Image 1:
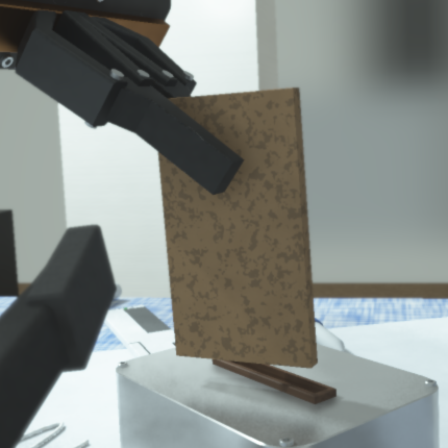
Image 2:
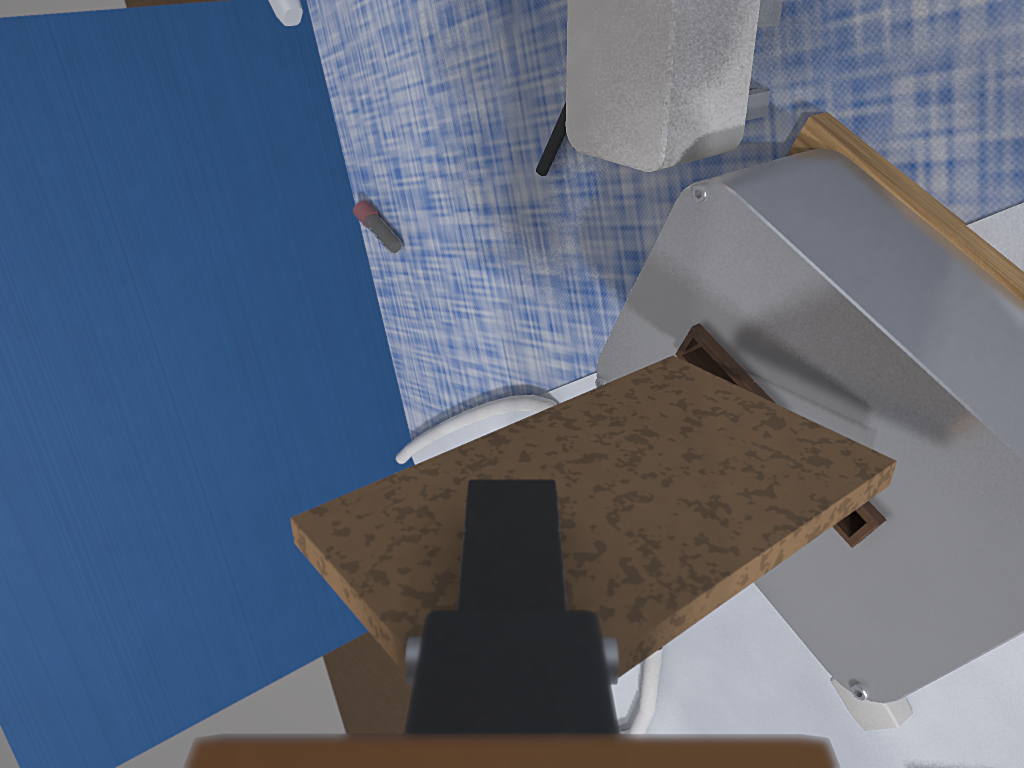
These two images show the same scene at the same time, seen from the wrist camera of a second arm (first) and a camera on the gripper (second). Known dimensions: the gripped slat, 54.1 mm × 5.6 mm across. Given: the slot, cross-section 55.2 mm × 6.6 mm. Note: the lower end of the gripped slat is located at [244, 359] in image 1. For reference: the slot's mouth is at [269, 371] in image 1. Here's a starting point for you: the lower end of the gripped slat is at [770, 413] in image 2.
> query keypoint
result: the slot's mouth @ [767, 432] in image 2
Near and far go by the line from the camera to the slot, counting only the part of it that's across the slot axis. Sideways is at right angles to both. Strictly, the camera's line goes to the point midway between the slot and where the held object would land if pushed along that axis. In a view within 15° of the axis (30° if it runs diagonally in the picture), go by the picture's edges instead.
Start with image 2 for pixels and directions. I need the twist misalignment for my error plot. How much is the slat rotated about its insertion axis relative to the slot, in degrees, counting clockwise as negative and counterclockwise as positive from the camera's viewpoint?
25°

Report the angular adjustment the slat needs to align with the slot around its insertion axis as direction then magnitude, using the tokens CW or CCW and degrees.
CW 25

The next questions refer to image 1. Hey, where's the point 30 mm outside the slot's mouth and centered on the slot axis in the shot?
[266, 291]

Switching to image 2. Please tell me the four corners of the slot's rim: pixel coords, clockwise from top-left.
[692, 337], [866, 522], [849, 537], [681, 355]

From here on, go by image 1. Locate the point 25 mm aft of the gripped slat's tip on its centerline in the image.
[239, 291]

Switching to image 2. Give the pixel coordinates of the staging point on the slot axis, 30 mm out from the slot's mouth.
[674, 483]

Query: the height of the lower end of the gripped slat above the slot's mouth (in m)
0.0074 m

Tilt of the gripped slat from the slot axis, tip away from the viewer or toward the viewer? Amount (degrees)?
away, 2 degrees

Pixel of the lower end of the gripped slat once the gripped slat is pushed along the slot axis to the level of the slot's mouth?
[792, 401]

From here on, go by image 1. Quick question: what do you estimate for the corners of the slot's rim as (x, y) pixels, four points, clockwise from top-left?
[218, 356], [231, 353], [328, 388], [314, 393]

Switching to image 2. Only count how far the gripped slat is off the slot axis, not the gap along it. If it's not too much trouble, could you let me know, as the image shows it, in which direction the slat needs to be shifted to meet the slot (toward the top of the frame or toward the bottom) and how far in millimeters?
Toward the bottom of the frame, 3.2 mm

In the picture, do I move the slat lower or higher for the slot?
Move it lower in the picture.

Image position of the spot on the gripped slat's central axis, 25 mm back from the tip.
[691, 455]

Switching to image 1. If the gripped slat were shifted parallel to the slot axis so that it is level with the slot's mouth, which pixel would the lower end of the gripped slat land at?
[245, 379]

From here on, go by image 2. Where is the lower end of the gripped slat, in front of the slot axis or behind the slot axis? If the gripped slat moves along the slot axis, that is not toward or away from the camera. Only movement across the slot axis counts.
in front

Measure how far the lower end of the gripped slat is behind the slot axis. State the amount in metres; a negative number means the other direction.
-0.0110

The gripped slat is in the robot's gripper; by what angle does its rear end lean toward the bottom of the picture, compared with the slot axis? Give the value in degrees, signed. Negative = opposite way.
0

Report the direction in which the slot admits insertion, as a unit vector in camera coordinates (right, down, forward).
[0.80, -0.32, 0.51]
